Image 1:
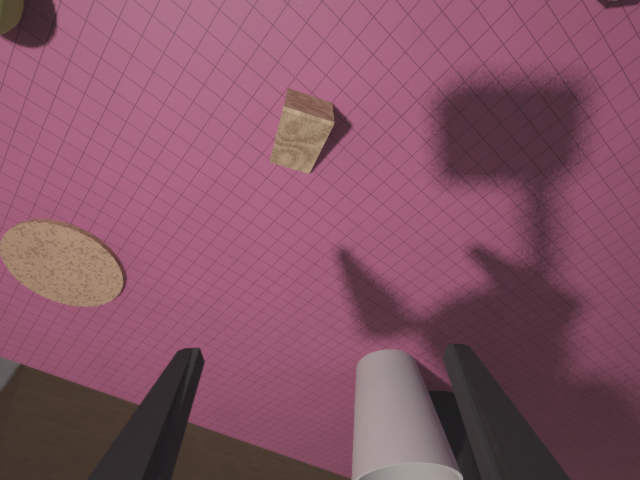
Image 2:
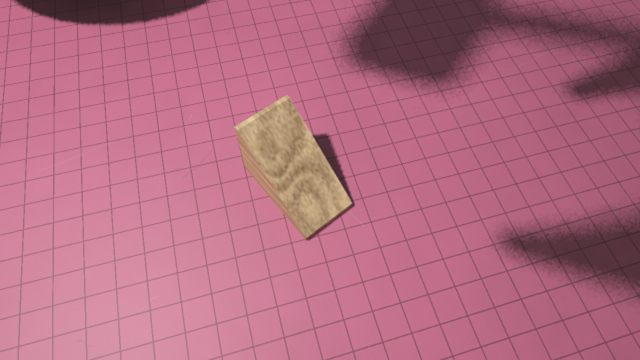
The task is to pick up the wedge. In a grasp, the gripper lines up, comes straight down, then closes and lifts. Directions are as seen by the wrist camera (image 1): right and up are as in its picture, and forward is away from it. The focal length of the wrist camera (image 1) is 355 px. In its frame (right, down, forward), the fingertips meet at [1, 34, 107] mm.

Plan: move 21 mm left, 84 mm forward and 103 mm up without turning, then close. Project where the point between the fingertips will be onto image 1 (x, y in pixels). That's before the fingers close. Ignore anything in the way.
[283, 111]

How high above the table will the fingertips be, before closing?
15 mm

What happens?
It's held firmly, and lifts cleanly.

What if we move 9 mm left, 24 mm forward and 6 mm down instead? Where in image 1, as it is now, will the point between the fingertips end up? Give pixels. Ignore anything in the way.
[298, 346]

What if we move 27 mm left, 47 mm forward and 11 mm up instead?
[259, 291]

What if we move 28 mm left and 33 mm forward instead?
[251, 325]

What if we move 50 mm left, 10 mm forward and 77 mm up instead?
[173, 109]

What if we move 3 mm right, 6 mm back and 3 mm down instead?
[332, 369]

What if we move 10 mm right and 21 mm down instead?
[357, 420]

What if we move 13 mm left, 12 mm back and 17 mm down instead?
[276, 427]

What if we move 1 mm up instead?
[323, 349]
